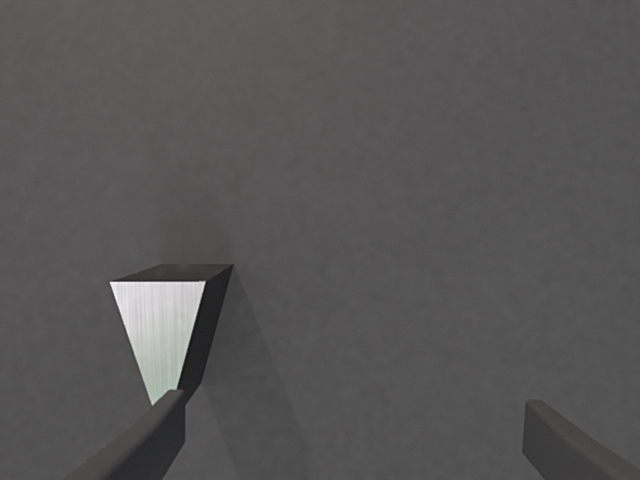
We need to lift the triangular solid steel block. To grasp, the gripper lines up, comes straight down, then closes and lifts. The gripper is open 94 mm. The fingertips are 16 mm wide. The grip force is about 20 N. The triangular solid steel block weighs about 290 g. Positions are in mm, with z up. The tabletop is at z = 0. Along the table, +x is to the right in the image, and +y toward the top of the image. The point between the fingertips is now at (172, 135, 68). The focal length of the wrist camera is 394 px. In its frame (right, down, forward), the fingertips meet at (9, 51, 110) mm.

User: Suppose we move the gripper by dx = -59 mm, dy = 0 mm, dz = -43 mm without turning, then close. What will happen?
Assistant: It's held firmly, and lifts cleanly.

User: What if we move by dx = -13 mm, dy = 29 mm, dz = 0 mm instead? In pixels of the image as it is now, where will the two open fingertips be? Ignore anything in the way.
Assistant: (133, 315) and (478, 324)

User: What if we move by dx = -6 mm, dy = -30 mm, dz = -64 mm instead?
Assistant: (223, 405) and (433, 411)

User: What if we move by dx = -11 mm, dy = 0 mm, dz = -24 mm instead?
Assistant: (176, 380) and (453, 388)

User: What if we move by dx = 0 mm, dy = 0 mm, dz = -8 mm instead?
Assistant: (194, 403) and (509, 412)

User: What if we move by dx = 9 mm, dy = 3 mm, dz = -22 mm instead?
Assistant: (233, 375) and (516, 383)

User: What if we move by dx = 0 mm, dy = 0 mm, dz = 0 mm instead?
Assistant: (185, 416) and (523, 426)
